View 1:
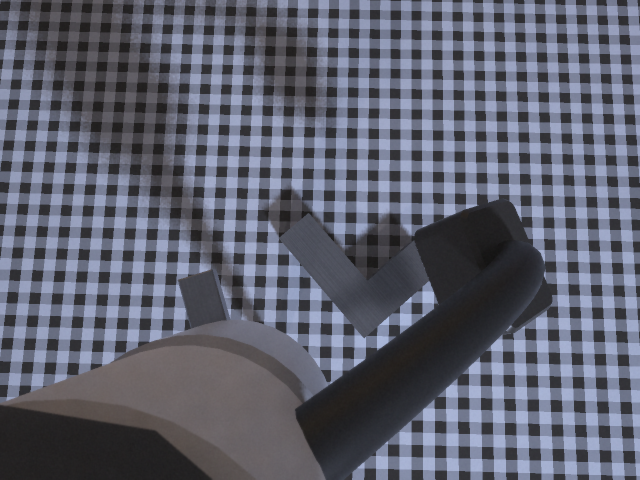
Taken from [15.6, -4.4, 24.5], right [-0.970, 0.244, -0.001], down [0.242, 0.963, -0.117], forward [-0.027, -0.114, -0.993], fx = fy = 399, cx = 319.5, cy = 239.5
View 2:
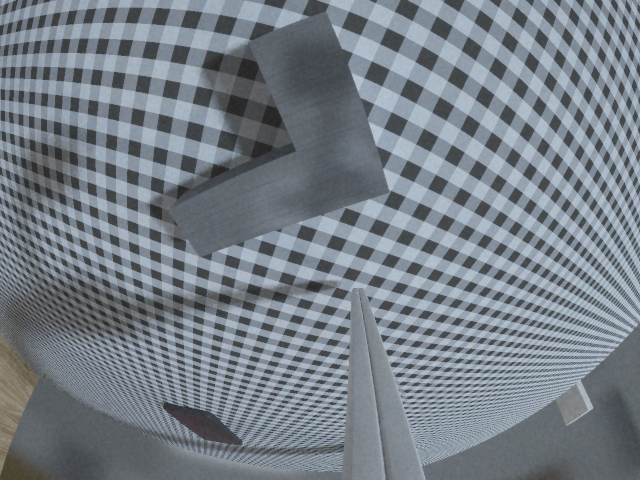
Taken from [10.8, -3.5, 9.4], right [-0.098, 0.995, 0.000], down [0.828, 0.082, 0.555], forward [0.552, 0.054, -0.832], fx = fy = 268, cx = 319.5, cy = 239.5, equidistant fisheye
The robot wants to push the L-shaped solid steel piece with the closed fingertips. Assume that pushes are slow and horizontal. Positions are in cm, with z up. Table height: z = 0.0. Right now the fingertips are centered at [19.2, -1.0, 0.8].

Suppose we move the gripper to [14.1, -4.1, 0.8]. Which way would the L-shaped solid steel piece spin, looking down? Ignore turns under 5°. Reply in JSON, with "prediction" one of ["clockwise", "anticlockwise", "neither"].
{"prediction": "neither"}

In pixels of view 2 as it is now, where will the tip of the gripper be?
[294, 179]

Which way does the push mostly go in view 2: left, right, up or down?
up

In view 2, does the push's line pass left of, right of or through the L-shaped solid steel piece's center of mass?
Through it
